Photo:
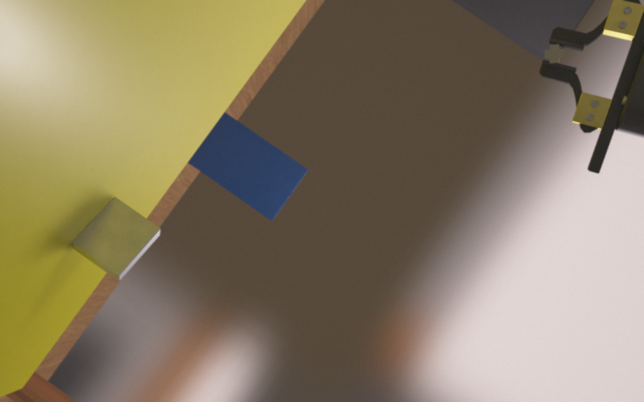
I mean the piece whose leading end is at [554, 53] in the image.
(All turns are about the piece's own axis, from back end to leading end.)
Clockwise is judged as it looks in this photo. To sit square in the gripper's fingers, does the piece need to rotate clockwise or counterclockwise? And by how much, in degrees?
clockwise, 17°
